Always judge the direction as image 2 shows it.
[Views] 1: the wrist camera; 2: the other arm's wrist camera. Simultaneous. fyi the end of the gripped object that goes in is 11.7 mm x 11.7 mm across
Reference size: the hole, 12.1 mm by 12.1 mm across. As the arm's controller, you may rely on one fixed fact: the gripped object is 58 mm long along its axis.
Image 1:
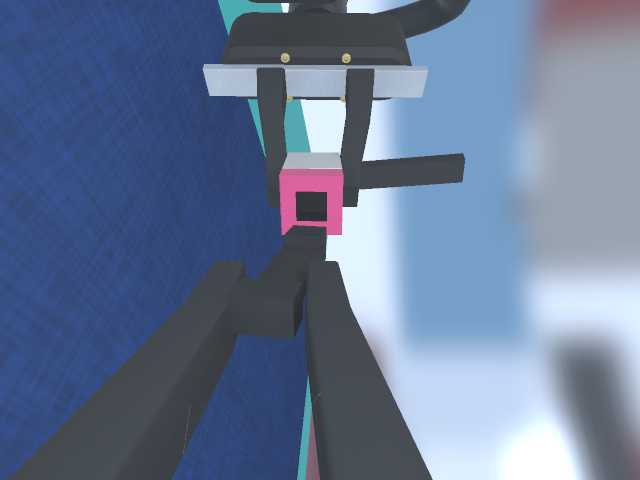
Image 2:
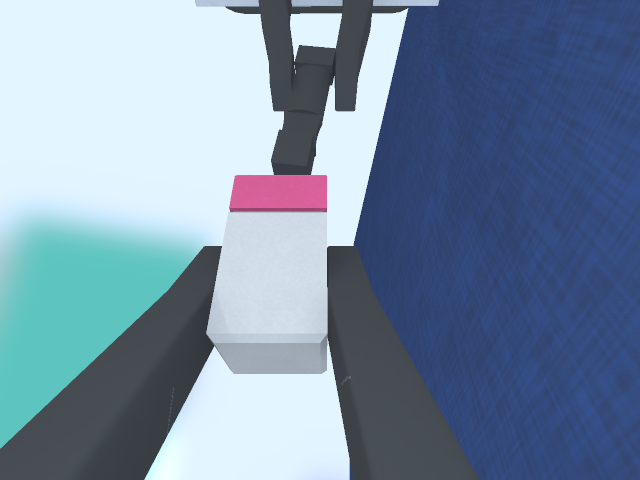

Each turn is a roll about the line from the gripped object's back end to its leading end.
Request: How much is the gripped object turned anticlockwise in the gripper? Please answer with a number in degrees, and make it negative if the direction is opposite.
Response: 1

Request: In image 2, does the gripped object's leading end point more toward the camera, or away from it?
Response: Toward
